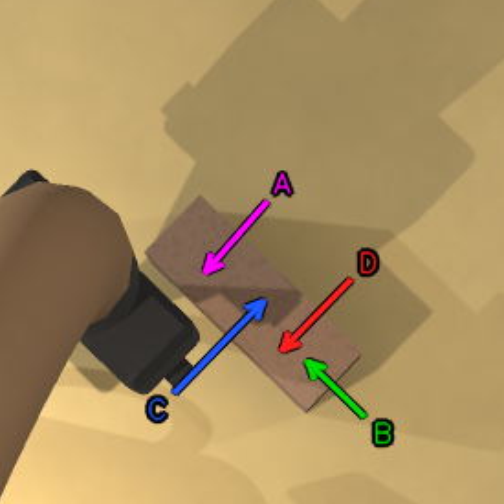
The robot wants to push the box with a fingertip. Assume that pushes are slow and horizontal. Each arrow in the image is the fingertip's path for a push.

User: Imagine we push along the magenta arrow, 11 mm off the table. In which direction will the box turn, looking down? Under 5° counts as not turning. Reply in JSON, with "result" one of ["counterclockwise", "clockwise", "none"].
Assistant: {"result": "counterclockwise"}
